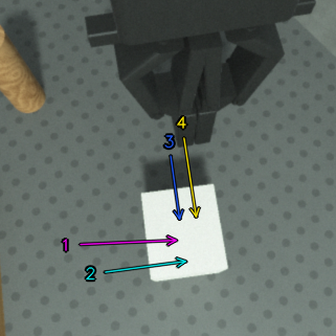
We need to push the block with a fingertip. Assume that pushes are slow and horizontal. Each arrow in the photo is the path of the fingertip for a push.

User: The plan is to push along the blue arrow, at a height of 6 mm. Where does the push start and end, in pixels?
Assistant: From (170, 155) to (179, 219)

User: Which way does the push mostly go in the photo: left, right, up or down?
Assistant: down

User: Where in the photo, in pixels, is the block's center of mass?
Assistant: (182, 235)

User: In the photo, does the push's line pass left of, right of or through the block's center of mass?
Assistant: Through it

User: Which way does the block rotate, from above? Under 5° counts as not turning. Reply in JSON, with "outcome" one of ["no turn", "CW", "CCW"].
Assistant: {"outcome": "no turn"}
